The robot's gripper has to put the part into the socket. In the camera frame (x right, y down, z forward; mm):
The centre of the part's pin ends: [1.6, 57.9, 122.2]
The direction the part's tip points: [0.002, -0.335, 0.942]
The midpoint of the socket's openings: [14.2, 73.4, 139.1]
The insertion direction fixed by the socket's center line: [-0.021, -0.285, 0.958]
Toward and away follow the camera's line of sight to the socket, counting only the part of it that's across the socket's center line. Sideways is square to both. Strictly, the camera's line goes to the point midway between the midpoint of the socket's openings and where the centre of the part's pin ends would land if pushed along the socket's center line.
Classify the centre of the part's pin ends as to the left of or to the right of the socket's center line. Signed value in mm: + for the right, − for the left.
-10.8
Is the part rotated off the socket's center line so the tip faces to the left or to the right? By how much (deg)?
right, 1.6°
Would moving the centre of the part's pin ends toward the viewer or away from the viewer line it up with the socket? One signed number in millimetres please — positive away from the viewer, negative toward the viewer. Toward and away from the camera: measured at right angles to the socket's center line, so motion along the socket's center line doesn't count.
20.9
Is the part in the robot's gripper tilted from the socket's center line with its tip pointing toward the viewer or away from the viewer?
toward
